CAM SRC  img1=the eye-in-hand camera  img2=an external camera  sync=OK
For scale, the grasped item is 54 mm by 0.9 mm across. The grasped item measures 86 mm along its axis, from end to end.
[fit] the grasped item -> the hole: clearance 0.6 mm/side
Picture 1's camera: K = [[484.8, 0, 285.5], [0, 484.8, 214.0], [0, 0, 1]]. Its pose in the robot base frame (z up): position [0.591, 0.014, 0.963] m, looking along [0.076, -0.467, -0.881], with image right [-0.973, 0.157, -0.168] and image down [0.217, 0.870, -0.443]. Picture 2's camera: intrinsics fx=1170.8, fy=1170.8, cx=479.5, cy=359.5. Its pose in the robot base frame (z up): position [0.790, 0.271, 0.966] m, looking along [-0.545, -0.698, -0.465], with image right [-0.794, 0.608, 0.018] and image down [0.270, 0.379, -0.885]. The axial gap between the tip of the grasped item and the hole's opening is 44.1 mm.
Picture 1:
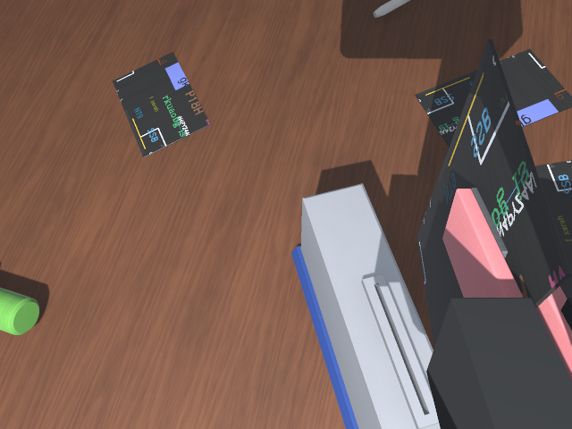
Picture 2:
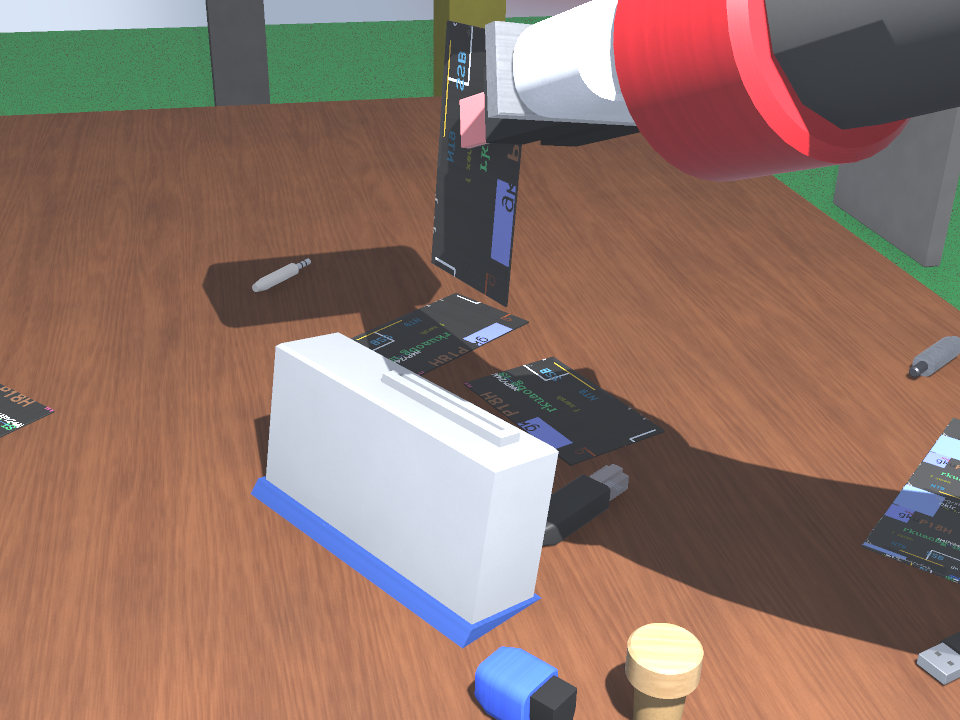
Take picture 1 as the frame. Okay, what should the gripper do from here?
Swing the grasped item's tail end 2° right and 2° down in the image, pivoting on its leading end. Twist it 16° counterclockwise, as seen from its tail end. Shift the grasped item 1.5 mm left and 0.8 mm down in the image. Then guide it straight in.
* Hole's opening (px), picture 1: x=399, y=344
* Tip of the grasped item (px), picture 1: x=429, y=308
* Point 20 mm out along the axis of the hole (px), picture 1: x=410, y=331
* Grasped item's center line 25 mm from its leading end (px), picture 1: x=446, y=277
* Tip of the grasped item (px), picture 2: x=467, y=283
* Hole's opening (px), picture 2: x=449, y=400
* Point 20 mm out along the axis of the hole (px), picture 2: x=455, y=349
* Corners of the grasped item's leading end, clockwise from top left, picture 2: x=432, y=264, x=435, y=264, x=505, y=305, x=502, y=306
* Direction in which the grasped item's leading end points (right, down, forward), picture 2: [-0.08, 0.94, 0.34]
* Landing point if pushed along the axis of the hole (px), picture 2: x=451, y=399
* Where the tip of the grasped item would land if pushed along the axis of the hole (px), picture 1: x=403, y=342
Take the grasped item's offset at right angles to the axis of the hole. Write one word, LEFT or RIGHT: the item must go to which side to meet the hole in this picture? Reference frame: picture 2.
LEFT
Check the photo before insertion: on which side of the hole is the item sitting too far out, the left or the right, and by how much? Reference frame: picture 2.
The right, 0.9 mm
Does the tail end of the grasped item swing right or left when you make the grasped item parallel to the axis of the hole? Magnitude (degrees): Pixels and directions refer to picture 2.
Right, 3°
